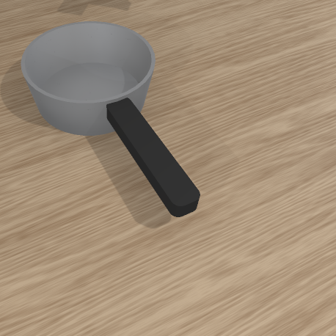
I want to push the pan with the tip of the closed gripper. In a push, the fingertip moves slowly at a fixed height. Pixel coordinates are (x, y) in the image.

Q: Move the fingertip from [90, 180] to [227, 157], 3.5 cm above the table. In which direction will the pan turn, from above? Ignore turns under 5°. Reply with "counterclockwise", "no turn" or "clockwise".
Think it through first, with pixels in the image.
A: In the image, it goes mostly right.
The center of mass is at [93, 88]. Projected to the push's height, it's at [93, 73].
The push's line passes below the center of mass.
Pushing right, below the center of mass, turns it counterclockwise.
Answer: counterclockwise
